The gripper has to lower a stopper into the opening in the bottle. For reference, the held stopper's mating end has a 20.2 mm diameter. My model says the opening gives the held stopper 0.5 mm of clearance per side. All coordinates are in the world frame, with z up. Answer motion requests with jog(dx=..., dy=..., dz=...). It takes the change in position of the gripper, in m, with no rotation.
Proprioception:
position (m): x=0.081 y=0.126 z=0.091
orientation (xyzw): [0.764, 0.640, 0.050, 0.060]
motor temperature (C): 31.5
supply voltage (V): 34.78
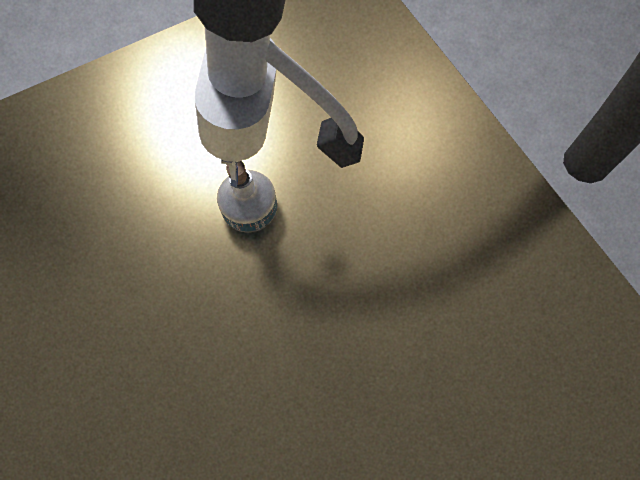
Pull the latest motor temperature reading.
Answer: 31.5 C
